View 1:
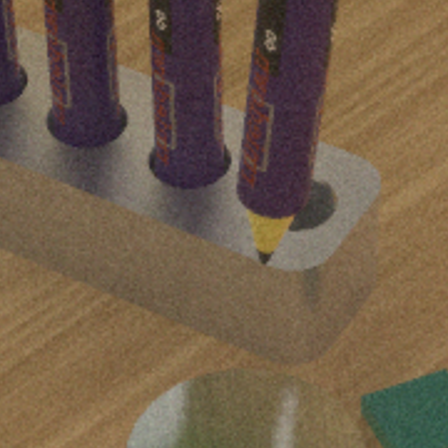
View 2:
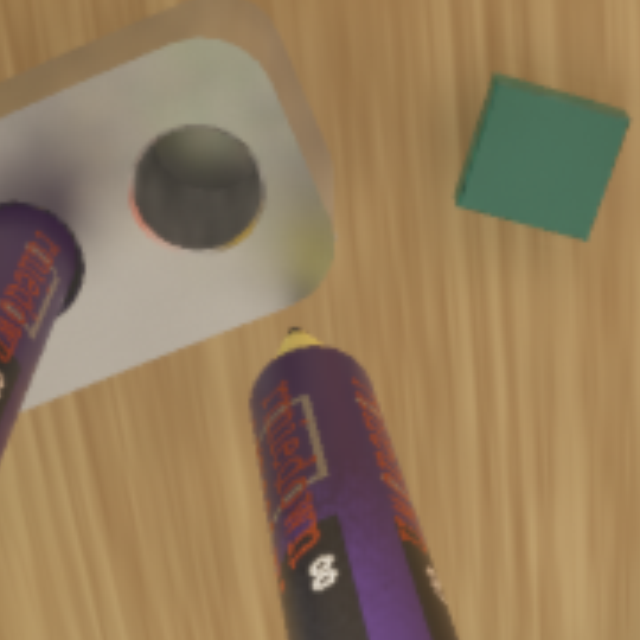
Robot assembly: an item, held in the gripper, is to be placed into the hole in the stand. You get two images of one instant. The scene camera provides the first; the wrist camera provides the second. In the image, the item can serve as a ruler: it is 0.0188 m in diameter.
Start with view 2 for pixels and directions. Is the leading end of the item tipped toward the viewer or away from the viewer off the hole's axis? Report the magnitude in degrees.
away, 2 degrees
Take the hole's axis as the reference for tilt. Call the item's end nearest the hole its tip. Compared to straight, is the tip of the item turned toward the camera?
No
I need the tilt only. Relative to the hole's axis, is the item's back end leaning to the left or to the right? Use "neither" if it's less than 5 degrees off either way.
right
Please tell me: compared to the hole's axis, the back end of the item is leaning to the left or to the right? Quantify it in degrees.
right, 6 degrees
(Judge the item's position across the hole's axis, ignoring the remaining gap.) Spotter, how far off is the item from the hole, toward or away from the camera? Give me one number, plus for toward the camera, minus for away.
-20.8 mm
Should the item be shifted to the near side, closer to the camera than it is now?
Yes
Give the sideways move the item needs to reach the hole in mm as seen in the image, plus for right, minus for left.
-19.0 mm
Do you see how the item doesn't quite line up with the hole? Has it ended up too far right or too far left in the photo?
It's ended up too far right.
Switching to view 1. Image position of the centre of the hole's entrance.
(295, 201)
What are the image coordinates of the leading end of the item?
(263, 261)
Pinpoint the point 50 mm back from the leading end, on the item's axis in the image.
(281, 129)
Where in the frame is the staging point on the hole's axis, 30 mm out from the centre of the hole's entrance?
(296, 117)
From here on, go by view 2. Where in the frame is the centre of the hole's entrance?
(196, 191)
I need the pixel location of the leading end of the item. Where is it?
(294, 331)
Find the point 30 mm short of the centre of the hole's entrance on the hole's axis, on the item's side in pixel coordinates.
(179, 258)
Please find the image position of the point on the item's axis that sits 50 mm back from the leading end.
(329, 474)
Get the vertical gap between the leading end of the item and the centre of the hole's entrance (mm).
4.0 mm
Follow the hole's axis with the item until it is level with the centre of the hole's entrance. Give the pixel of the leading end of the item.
(295, 321)
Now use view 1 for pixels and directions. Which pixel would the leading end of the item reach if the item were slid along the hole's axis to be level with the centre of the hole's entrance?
(263, 272)
